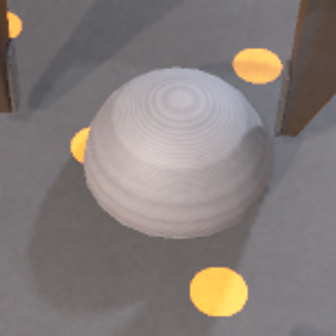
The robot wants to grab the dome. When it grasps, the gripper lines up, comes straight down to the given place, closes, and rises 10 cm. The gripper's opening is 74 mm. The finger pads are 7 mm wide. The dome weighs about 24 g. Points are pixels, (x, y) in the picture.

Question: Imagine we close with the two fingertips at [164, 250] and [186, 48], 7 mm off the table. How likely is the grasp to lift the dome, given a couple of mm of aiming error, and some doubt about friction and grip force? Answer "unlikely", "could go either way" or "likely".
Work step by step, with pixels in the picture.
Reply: Way in: clear.
The fingers overlap it by 19 mm from their tips.
Width at the pads: 50 mm
Once gripped, the pads press on it about 15° from head-on.
Weight: about 24 g
Center of mass: [178, 139], 1 mm horizontally from the middle of where it's gripped
The pads can hold that.
Answer: likely
